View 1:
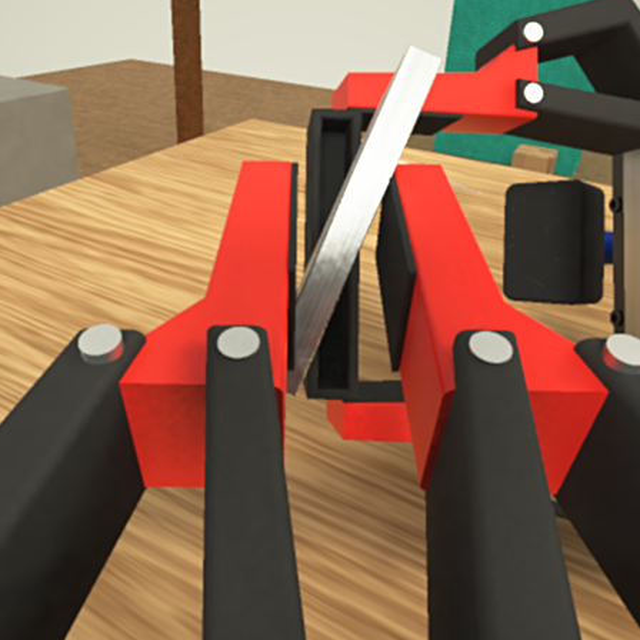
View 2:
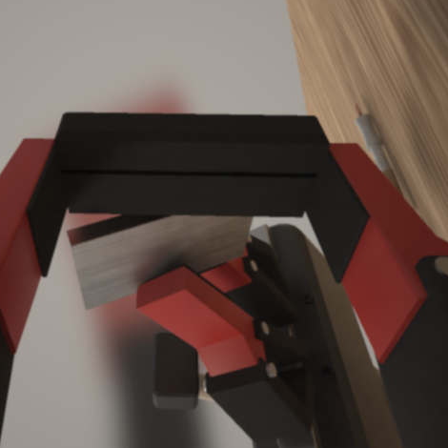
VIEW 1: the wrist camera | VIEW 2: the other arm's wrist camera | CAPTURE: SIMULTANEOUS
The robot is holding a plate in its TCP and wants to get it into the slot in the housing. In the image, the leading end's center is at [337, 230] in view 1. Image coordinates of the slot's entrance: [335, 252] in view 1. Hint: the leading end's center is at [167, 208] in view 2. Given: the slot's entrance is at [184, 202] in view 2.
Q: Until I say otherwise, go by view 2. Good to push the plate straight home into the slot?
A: Not yet. Roll the plate 23° counterclockwise, as seen from its tail end. Shift the plate 0.5 cm right and 0.1 cm farther from the camera. Then guide it straight in.
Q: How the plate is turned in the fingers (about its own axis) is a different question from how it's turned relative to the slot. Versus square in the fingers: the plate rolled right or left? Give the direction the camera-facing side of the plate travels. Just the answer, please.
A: right
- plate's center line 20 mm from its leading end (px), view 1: [345, 224]
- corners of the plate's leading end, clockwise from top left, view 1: [379, 102], [404, 113], [295, 361], [270, 350]
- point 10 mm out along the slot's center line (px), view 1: [339, 251]
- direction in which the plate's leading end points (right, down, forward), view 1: [0.00, 0.05, 1.00]
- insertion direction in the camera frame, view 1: [-0.04, 0.05, 1.00]
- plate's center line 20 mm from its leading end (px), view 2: [166, 248]
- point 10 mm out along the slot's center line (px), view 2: [182, 224]
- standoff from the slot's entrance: 0.3 cm
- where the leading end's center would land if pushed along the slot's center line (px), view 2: [168, 202]
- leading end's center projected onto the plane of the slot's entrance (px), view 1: [336, 231]
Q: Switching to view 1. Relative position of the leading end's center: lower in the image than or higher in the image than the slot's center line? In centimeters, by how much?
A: 0.5 cm higher
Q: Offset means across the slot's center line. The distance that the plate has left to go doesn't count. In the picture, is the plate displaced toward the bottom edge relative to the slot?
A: No
